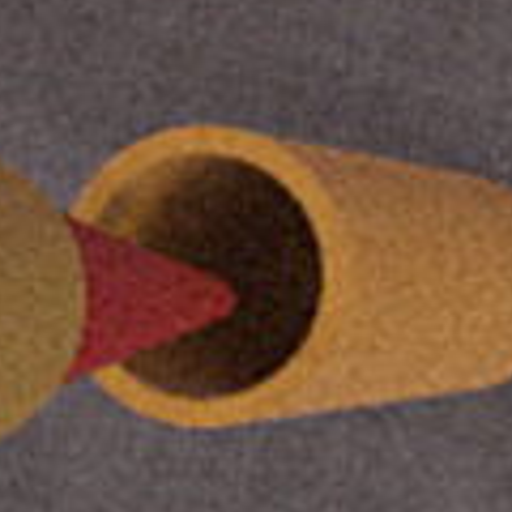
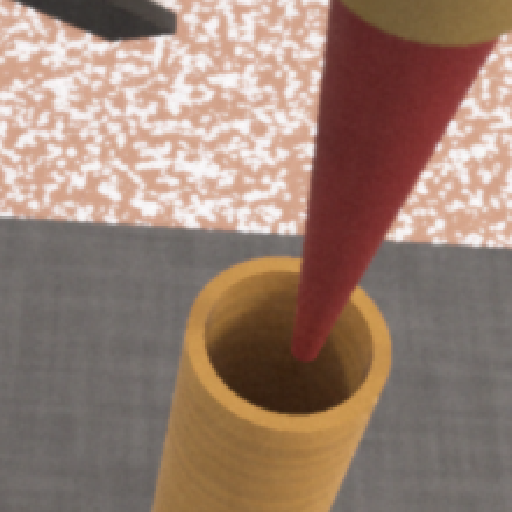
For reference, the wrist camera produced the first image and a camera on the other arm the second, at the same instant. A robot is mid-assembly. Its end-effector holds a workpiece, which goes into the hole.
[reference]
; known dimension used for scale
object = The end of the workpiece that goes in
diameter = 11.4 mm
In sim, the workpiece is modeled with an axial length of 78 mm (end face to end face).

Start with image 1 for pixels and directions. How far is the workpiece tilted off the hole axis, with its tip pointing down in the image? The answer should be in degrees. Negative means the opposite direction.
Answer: 0
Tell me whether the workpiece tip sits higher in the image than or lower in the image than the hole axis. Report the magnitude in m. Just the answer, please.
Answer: Lower, 0.0013 m
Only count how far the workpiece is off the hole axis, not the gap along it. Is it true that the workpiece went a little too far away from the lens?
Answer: No
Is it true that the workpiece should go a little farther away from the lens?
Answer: Yes
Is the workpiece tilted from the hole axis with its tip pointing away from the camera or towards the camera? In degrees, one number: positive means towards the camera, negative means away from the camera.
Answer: 0
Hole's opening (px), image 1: (200, 276)
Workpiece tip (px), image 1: (215, 298)
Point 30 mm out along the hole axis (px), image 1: (28, 272)
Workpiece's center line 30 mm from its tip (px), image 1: (45, 298)
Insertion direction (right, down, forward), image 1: [0.46, 0.00, 0.89]
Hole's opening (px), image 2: (289, 340)
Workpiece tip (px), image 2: (304, 350)
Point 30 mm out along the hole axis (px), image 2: (360, 108)
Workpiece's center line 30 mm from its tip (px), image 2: (380, 119)
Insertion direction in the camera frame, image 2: [-0.06, 0.53, 0.85]
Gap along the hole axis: 0.0002 m
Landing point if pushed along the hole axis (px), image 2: (304, 351)
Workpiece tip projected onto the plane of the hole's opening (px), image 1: (215, 298)
